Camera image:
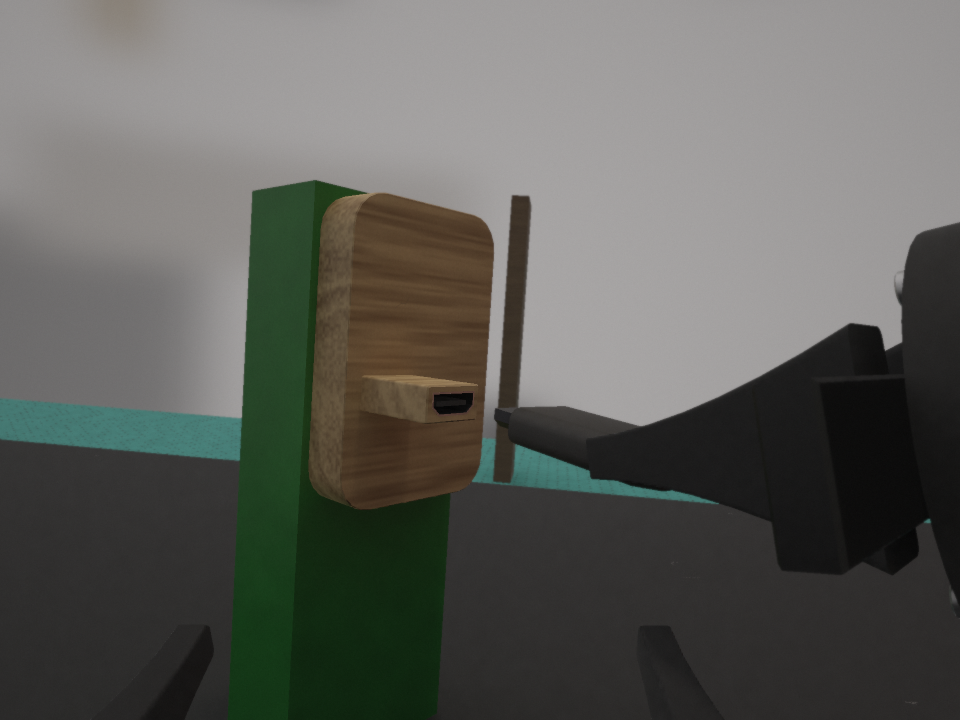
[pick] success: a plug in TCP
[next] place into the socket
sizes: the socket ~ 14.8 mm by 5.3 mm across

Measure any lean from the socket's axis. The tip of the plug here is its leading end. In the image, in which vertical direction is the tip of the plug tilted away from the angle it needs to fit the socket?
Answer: Up

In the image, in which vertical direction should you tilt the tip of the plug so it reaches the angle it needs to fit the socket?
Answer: Down

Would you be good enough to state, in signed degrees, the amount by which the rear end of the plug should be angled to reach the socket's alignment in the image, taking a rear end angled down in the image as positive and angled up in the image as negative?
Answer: -5.1°

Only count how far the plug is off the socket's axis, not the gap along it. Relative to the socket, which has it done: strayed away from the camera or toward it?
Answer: away

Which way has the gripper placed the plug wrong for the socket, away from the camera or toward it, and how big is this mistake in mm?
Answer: Away from the camera, 3.3 mm.

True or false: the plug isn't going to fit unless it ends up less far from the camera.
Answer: True

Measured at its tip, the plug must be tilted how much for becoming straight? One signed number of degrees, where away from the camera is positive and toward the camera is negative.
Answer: -9.9°

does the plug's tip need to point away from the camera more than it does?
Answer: no
